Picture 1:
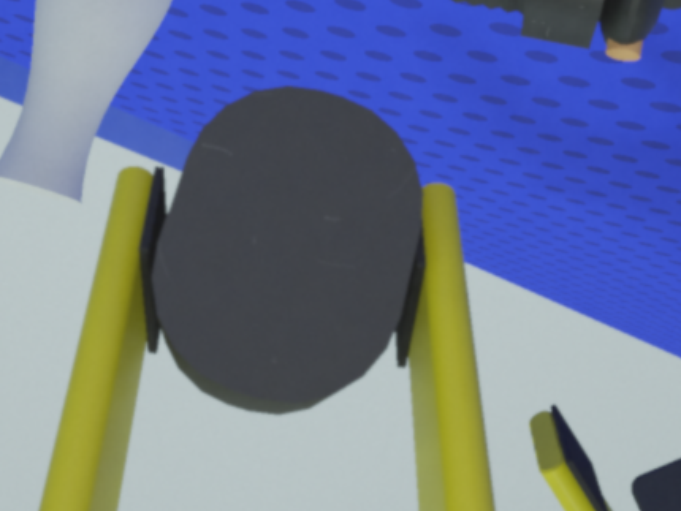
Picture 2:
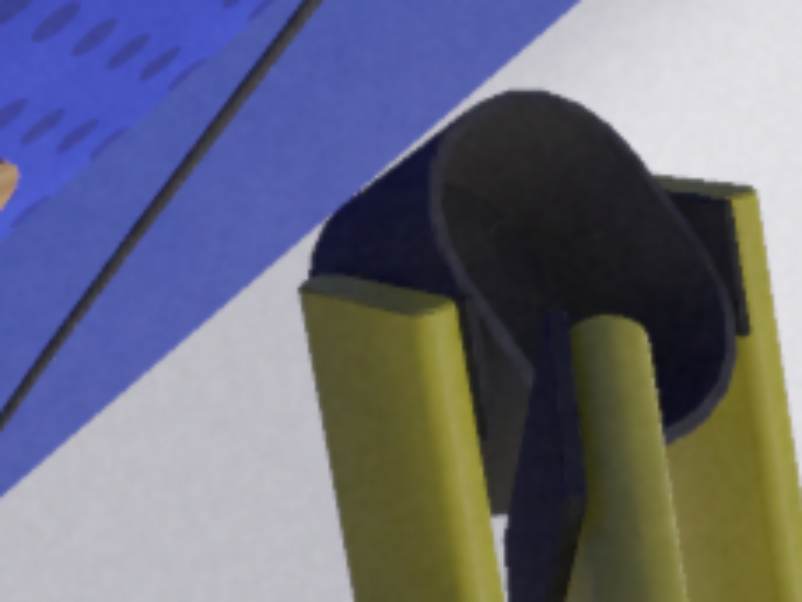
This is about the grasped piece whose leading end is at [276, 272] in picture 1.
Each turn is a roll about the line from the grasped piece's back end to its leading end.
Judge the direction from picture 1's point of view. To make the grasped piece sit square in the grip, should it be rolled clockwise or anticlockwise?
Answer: anticlockwise

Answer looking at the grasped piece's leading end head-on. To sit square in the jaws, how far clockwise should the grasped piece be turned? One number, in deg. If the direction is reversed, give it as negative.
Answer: +13

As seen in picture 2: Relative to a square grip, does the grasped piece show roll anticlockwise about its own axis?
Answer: yes
